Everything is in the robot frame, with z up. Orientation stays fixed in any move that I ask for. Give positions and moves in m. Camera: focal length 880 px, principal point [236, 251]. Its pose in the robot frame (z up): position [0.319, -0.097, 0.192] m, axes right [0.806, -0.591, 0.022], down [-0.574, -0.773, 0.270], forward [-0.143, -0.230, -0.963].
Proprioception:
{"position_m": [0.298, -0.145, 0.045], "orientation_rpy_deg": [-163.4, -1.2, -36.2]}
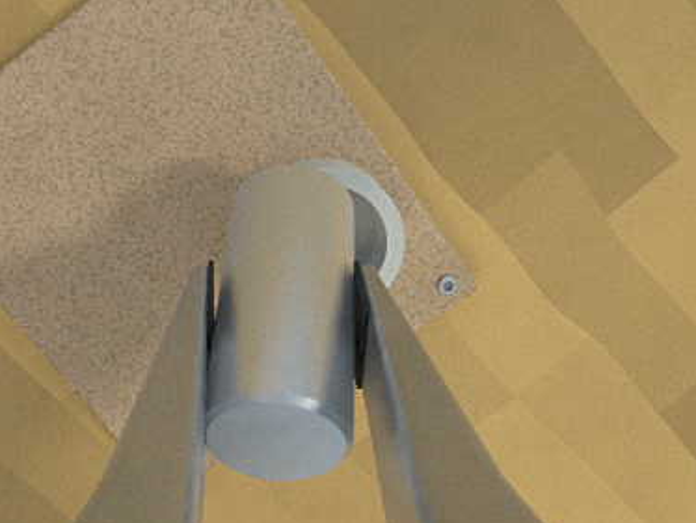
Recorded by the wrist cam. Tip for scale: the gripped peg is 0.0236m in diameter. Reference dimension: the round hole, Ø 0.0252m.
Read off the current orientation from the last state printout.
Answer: [-163.4, -1.2, -36.2]
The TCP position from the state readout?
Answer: [0.298, -0.145, 0.045]
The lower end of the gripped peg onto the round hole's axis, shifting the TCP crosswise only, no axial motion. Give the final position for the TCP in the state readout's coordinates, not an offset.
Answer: [0.299, -0.158, 0.045]
